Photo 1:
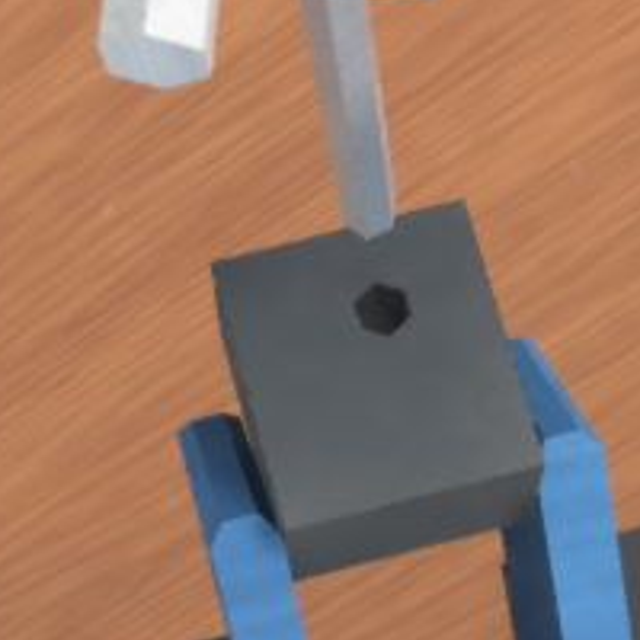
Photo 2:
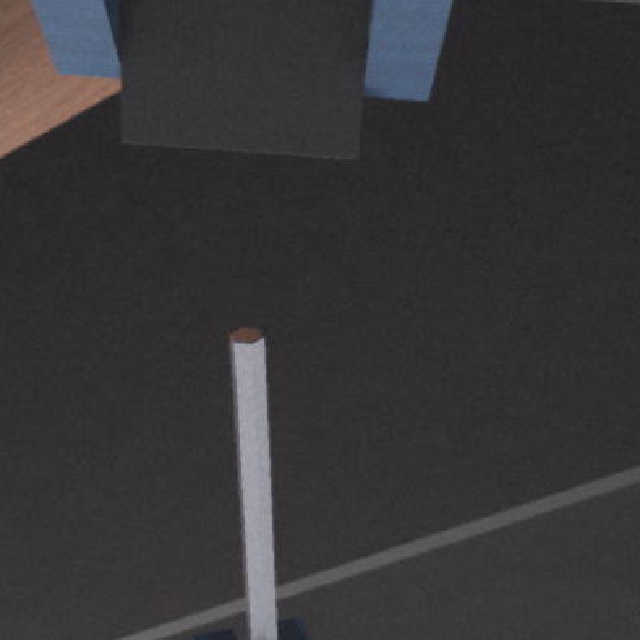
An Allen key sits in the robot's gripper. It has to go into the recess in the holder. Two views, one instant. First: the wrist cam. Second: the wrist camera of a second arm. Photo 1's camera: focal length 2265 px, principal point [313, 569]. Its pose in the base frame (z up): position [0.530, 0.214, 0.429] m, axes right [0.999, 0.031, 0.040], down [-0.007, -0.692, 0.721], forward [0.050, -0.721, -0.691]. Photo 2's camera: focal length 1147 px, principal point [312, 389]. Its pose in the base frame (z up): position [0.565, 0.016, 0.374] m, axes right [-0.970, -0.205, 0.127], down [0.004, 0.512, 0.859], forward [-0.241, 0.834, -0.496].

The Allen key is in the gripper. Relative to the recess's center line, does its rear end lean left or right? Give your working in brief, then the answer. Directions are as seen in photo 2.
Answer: Leading end at [246, 334]
30 mm back along its center line: [257, 551]
If it were straight, that would be at [238, 550]
The difference has a component of 19.8 px right
At about 8.12 px/mm, that's 19.8 / 8.12 = 2.4 mm
Its rear end leans asin(2.4 / 30) = 5° that way, so its leading end points left
Final answer: Right

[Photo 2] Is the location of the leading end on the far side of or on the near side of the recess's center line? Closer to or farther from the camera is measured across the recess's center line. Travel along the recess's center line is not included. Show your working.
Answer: Photo 2: leading end at [246, 334], recess at [236, 99]
Photo 1: leading end at [370, 213], recess at [382, 307]
Let g be the gap along the axis, d the offset away from photo 2's camera, and s the offset to the right in photo 2
s ≈ 1.9 mm
In photo 2 it looks 25.0 mm out along the axis: 0.96 g - 0.28 d = 25.0
In photo 1 it looks 6.3 mm out along the axis: 0.37 g + 0.9 d - 0.23 s = 6.3
Solving: g = 25.2 mm, d = -2.9 mm
Final answer: Near side

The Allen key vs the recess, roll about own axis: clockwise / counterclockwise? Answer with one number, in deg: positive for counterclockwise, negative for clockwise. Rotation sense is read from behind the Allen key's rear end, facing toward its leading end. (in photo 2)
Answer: -20

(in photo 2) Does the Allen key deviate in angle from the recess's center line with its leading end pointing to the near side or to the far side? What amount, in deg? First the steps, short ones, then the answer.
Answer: Leading end at [246, 334]
30 mm back along its center line: [257, 551]
If it were straight, that would be at [238, 550]
The difference has a component of 0.8 px to the near side
At about 5.11 px/mm, that's 0.8 / 5.11 = 0.2 mm
Its rear end leans asin(0.2 / 30) = 0° that way
Final answer: 0°

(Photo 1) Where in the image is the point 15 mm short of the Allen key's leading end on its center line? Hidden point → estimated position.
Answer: [354, 119]

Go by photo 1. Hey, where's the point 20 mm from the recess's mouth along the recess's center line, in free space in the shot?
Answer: [387, 202]

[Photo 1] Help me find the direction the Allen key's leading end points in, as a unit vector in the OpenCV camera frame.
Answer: [0.09, 0.24, 0.97]

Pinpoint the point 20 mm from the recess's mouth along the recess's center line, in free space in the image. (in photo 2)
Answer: [231, 279]

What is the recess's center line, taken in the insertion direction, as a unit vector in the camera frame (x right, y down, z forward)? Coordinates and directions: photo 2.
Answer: [0.06, -0.86, -0.51]

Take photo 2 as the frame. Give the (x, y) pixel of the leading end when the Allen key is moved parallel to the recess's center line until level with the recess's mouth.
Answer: [255, 108]

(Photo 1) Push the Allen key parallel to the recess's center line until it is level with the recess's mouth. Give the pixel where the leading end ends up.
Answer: [365, 345]

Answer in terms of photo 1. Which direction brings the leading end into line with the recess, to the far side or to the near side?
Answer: Far side
